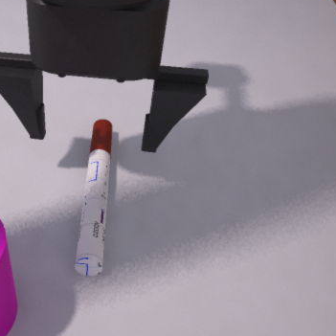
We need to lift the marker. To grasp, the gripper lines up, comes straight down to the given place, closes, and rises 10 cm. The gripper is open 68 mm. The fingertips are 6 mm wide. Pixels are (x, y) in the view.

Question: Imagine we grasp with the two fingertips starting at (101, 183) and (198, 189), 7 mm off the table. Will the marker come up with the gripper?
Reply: No
